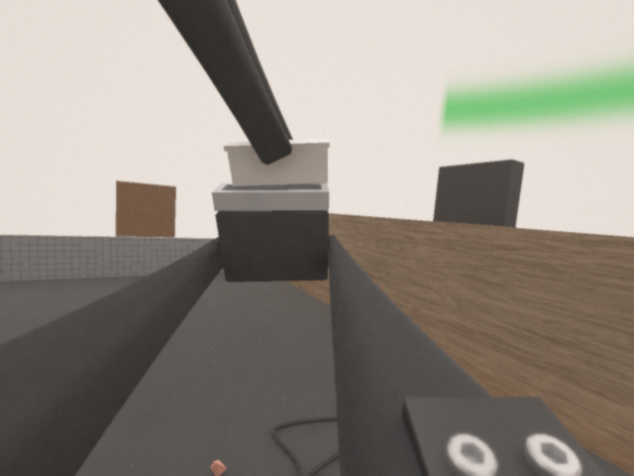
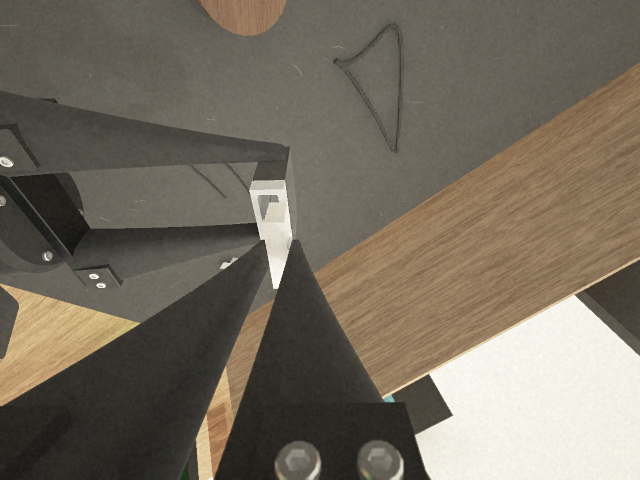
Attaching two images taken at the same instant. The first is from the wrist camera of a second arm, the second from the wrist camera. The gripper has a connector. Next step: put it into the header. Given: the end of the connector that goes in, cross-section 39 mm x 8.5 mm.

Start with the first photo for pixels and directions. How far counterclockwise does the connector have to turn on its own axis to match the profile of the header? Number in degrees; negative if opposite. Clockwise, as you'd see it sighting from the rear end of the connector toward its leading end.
1

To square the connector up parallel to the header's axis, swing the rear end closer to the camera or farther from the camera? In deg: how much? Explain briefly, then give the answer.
If it were straight, the connector would be seen about 76° from end-on
It's seen about 75° from end-on
Its rear end leans 76 - 75 = 1° closer to the camera, so its leading end points farther from the camera
So: 1° farther

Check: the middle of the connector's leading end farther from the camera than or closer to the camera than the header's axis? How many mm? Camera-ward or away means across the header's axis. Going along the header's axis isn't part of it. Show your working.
The first photo: leading end at (281, 182), header at (272, 187)
The second photo: leading end at (282, 235), header at (273, 229)
Let g be the gap along the axis, d the offset away from the first photo's camera, and s the offset to the right in the first photo
s ≈ 3.6 mm
In the first photo it looks 1.9 mm out along the axis: 0.97 g + 0.26 d = 1.9
In the second photo it looks 4.7 mm across the axis (right is positive): 0.93 d + 0.36 s = 4.7
Solving: g = 1.0 mm, d = 3.7 mm
So: 3.7 mm farther

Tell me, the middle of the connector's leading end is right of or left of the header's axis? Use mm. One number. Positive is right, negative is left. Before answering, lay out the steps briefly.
Leading end at (281, 182), header at (272, 187)
Gap along the axis ≈ 1.0 mm
Pushed straight in, it lands at (281, 184)
Its miss has a component of 8.9 px right
Scale that way ≈ 2.44 px/mm
Offset = 8.9 / 2.44 = 3.6 mm
So: 3.6
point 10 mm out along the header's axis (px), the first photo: (271, 162)
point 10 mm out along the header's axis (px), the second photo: (271, 243)
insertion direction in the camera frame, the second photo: [-0.01, -0.69, 0.72]
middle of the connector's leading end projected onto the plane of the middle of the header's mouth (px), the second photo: (282, 234)

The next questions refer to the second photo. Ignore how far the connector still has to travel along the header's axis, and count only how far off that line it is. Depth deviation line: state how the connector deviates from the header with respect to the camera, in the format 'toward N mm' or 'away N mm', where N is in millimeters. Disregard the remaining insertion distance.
away 2.2 mm

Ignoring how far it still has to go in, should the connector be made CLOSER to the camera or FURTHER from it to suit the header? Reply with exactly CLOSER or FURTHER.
CLOSER

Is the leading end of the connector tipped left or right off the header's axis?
right

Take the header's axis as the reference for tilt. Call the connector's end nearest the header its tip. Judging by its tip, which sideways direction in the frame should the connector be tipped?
Left

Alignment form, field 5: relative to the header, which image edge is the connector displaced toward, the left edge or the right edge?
Right edge

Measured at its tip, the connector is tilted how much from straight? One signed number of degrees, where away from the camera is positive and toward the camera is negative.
+2°
